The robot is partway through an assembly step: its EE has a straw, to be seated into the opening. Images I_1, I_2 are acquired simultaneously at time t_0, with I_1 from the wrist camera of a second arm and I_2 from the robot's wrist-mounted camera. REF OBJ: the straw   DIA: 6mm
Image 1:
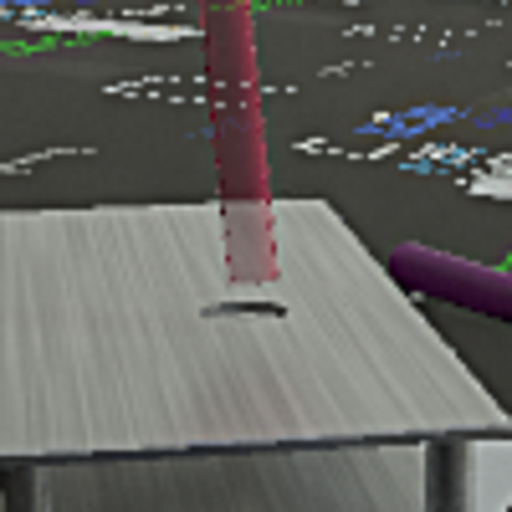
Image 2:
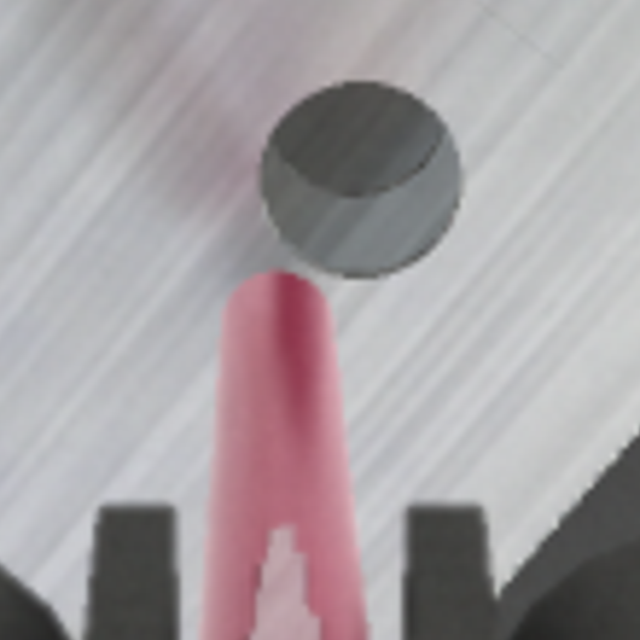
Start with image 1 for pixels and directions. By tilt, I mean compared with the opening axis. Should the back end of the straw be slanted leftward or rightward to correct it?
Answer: It should be slanted rightward.

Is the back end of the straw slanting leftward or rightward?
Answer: It slants leftward.

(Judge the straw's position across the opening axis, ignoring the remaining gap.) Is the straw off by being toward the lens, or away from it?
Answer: Toward the lens, 7.7 mm.

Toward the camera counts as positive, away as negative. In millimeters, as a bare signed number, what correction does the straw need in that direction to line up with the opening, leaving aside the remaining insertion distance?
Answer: -7.7

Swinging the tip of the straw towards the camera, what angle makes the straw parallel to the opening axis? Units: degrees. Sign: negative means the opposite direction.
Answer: -5.5

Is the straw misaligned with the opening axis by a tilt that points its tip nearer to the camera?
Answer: yes
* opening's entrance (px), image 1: [243, 312]
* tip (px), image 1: [253, 280]
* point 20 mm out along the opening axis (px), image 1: [239, 151]
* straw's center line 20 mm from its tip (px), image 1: [235, 112]
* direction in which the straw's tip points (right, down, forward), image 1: [0.11, 0.99, 0.13]
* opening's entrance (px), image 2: [360, 181]
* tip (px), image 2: [277, 327]
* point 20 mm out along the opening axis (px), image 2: [369, 292]
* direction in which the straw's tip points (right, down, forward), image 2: [-0.01, -0.25, 0.97]
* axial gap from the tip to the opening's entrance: 5.8 mm
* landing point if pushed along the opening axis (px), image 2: [277, 294]
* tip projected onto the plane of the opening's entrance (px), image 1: [254, 327]
